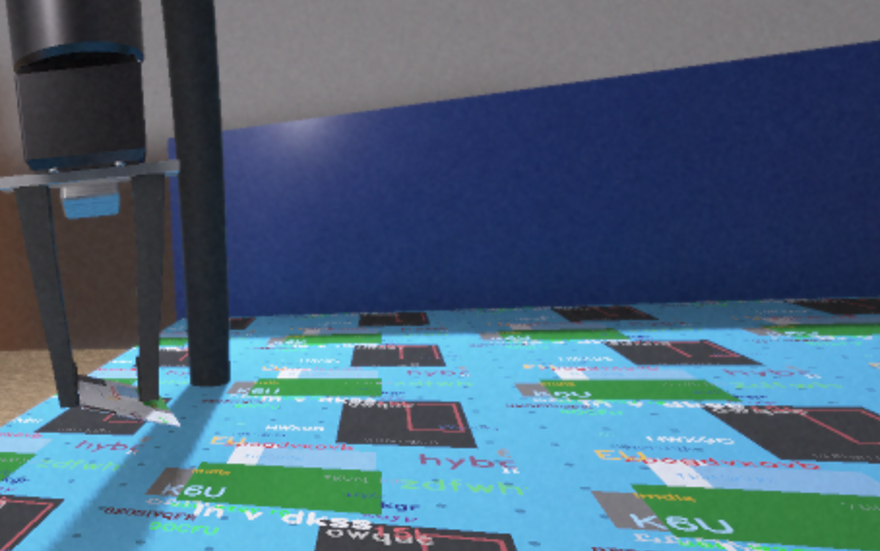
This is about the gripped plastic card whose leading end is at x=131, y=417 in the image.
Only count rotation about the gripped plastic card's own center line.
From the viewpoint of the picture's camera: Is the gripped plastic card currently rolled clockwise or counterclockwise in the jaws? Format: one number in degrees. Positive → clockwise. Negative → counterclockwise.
+18
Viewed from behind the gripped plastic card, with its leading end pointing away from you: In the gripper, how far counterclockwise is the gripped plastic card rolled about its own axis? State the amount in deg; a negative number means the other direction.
+18
